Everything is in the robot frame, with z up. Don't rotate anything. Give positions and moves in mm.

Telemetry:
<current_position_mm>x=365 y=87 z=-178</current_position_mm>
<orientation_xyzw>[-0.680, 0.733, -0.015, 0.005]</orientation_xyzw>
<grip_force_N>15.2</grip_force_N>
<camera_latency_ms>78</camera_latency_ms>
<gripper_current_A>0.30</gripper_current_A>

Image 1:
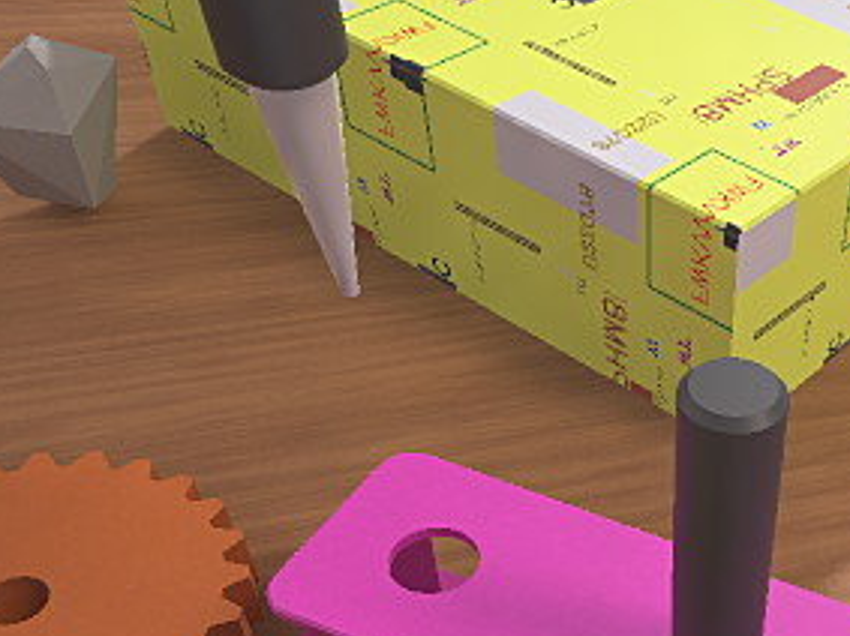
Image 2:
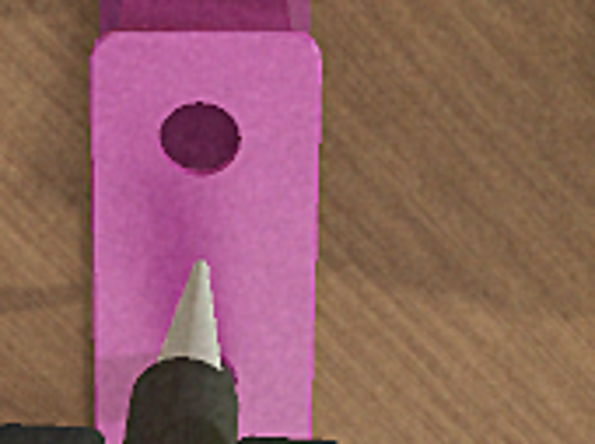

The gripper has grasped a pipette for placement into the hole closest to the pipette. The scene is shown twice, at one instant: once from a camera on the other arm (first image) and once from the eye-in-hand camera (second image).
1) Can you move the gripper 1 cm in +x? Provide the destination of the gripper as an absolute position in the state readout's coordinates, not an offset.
x=375 y=87 z=-178
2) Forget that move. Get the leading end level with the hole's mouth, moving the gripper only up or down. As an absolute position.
x=365 y=87 z=-213
